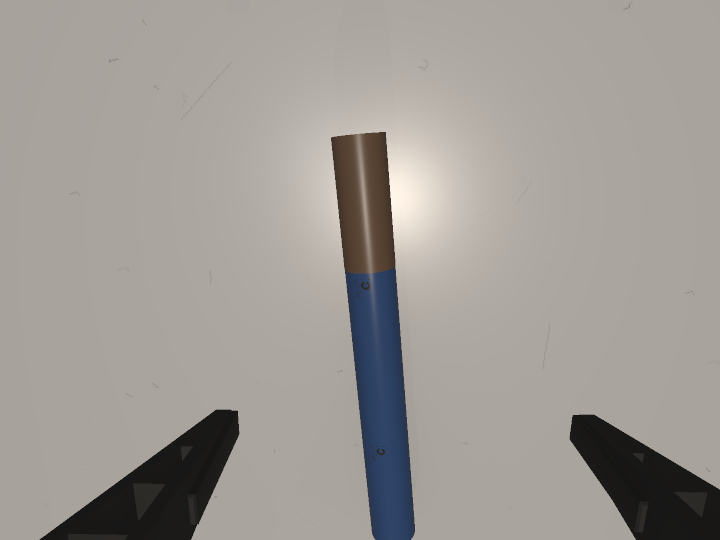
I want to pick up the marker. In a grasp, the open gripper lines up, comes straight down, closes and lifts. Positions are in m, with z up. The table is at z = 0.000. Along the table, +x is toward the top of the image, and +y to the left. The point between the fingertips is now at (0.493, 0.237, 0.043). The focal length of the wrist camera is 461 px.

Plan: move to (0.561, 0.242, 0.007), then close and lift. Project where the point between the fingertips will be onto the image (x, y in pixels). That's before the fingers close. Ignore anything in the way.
(382, 154)

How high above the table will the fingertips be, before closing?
0.007 m

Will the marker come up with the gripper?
Yes.

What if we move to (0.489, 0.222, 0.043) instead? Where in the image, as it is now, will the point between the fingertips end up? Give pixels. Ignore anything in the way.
(461, 440)

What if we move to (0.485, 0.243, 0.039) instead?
(378, 440)

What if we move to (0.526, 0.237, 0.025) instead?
(400, 282)

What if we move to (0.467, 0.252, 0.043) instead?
(348, 509)

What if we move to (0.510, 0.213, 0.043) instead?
(500, 366)

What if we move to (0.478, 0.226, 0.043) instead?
(444, 473)

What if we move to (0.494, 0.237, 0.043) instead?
(403, 422)
